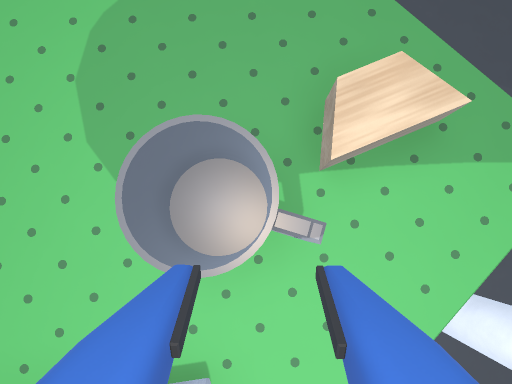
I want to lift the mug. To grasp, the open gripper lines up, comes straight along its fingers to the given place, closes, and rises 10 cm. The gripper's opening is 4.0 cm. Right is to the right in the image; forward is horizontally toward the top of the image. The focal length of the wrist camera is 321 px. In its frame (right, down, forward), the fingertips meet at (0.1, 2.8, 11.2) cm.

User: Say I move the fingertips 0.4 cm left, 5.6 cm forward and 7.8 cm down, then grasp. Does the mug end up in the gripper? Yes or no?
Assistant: Yes

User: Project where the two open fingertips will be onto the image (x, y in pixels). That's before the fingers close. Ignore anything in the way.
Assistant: (219, 161) and (284, 161)

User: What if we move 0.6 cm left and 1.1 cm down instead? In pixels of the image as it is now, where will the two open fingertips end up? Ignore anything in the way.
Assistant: (191, 266) and (295, 267)

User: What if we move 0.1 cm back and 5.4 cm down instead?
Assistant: (219, 259) and (297, 260)

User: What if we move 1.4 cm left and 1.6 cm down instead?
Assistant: (172, 265) and (272, 265)

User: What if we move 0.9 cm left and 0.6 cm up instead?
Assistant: (170, 273) and (291, 273)

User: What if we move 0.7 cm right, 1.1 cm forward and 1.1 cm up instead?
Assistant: (218, 239) and (343, 240)

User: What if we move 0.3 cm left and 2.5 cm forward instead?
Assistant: (192, 198) and (304, 198)
